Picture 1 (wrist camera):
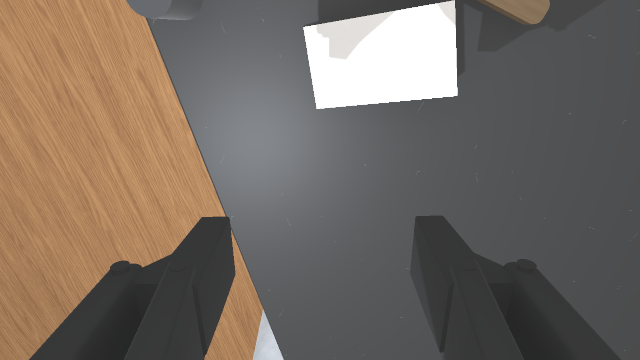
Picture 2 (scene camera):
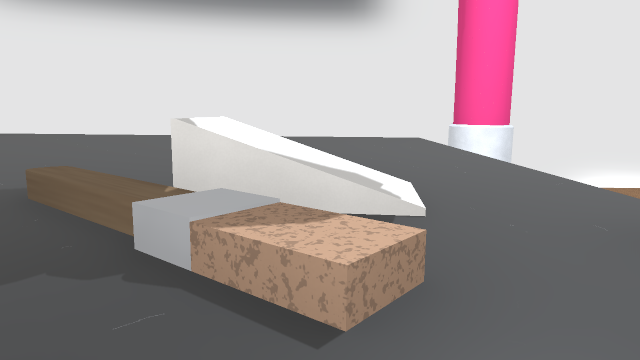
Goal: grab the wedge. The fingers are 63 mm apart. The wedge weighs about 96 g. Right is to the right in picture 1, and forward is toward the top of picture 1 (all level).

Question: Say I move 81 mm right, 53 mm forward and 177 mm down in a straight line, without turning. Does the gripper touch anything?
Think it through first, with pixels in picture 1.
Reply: Path of the gripper's tip: [322, 246] to [432, 54]
Height above the table: 176 mm to -1 mm
After 179 mm, a finger hits the wedge at [380, 48].
Answer: Yes
